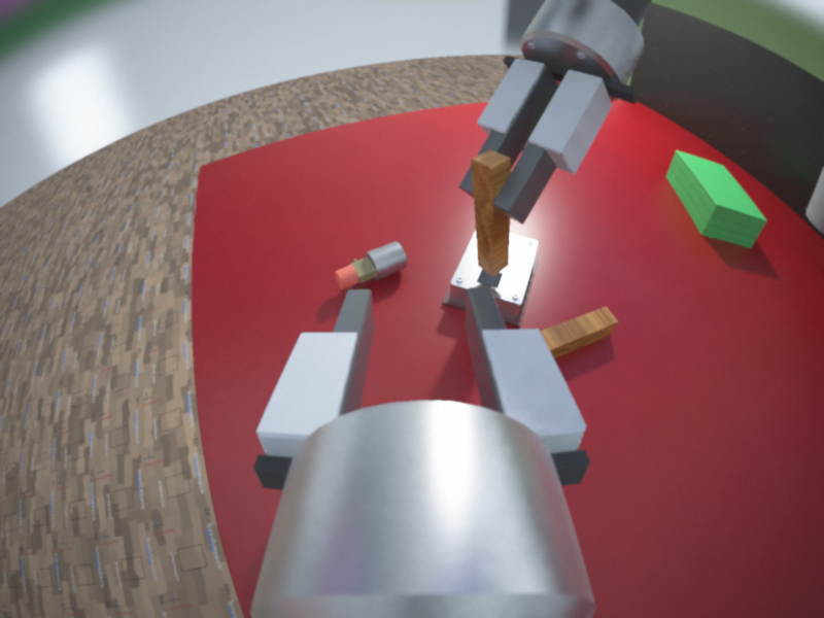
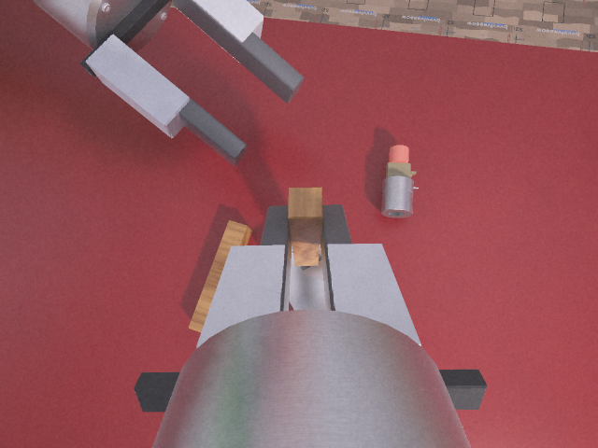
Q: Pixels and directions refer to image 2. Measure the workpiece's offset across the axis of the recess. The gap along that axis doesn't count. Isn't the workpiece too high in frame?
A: No
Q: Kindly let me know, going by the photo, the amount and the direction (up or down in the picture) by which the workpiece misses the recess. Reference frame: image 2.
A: Down, 1.6 mm
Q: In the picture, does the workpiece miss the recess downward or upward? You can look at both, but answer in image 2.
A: It misses downward in the picture.
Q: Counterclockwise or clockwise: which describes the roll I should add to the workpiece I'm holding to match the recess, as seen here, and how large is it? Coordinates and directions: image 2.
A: Counterclockwise, 28°.
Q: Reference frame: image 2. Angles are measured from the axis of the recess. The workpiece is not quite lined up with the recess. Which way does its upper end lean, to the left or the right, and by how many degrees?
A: To the right, 5°
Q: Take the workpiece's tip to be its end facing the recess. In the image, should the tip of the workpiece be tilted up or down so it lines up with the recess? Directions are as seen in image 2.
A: up
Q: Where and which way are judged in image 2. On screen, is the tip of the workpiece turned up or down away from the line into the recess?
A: down
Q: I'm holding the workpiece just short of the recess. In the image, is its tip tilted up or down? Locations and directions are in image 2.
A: Down
